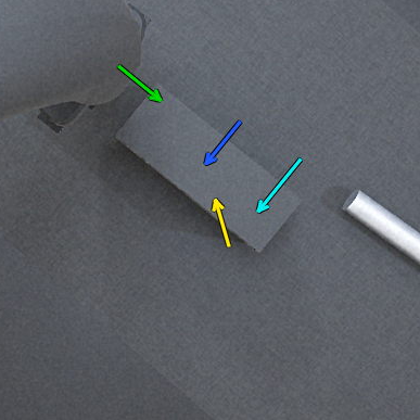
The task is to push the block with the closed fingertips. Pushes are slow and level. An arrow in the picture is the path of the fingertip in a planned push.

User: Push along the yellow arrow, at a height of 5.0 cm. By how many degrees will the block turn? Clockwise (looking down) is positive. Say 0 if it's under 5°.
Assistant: -14
